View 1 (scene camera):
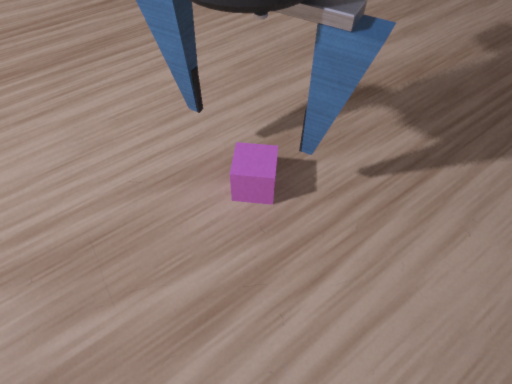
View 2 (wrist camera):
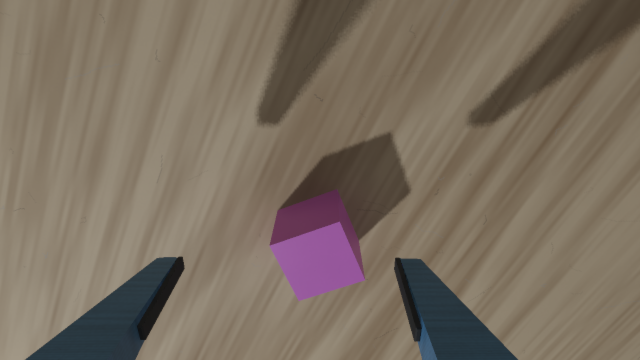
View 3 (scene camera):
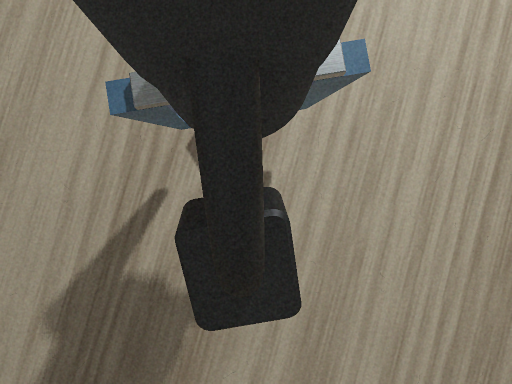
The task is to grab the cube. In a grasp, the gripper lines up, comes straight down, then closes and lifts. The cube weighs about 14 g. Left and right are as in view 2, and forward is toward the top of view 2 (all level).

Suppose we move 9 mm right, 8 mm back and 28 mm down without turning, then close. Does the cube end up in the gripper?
Yes.

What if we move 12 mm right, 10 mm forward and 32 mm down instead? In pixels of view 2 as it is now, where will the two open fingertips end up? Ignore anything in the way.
[242, 187] and [415, 188]
